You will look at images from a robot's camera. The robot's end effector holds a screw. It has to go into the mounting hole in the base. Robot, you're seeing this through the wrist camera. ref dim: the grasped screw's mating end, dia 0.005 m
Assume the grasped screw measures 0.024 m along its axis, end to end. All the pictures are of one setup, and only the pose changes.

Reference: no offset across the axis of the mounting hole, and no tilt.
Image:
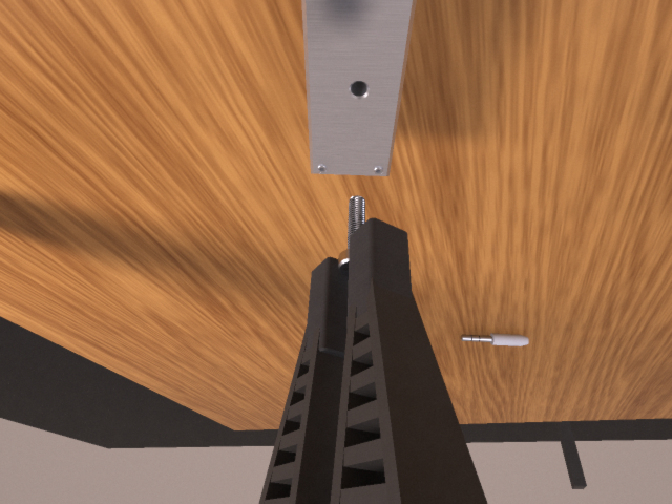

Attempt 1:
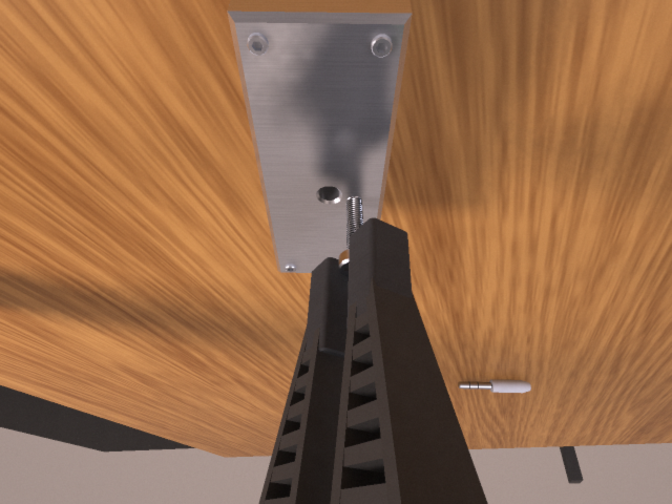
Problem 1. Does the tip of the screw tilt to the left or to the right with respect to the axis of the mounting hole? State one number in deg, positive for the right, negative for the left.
-1

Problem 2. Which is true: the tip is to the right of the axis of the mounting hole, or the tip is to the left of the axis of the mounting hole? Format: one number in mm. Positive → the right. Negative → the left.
+7.4

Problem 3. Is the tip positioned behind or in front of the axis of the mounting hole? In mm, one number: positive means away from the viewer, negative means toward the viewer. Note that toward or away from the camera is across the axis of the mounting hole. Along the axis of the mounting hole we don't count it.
+2.4

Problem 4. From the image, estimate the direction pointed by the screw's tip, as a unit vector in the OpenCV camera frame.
[0.01, -0.80, 0.59]
